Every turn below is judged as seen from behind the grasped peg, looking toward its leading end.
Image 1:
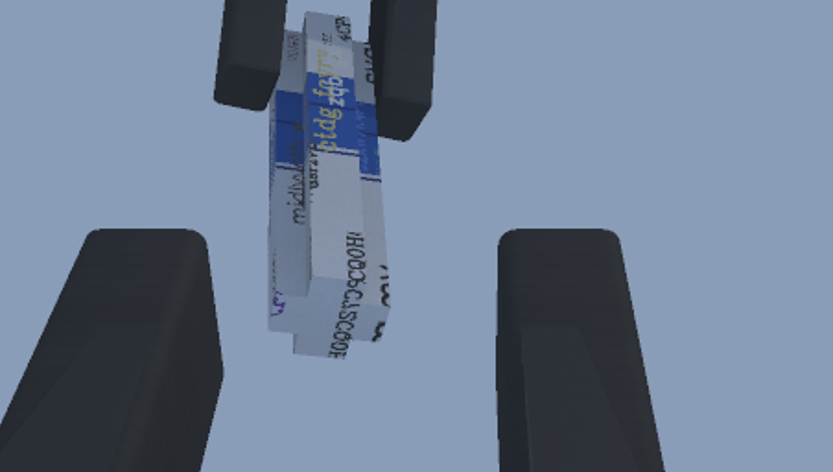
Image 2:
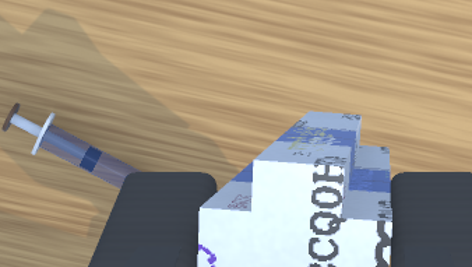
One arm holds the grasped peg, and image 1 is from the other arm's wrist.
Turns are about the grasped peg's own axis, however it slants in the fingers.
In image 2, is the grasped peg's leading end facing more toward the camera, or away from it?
Away
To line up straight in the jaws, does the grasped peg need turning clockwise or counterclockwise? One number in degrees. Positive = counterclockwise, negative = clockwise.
4
